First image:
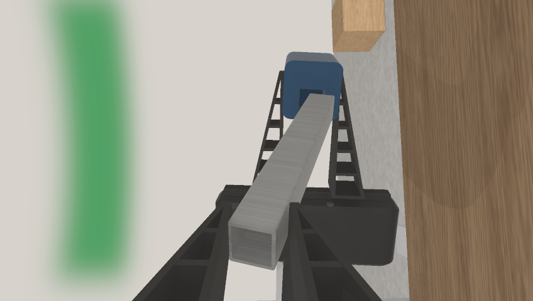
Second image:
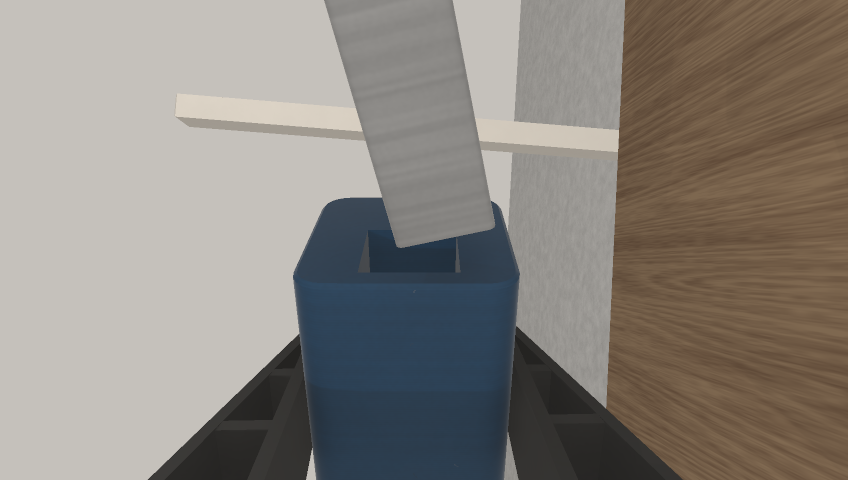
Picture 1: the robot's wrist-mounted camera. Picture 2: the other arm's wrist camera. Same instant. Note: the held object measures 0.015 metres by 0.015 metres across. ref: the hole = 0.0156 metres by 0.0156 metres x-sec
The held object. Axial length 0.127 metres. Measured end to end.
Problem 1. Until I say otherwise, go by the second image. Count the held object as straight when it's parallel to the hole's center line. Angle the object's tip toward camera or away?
toward
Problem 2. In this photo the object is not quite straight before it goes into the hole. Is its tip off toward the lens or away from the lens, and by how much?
Away from the lens, 5°
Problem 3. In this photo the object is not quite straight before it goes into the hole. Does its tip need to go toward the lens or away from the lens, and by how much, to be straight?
Toward the lens, 5°
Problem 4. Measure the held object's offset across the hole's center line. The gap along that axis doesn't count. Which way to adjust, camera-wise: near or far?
Far.
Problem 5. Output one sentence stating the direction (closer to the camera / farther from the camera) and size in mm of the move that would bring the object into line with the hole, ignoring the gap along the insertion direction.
Move it 0.8 mm farther from the camera.
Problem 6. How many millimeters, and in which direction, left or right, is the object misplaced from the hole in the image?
5.3 mm, right
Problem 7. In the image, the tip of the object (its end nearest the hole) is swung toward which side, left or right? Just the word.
right
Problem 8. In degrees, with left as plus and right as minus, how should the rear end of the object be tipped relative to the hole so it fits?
-13°
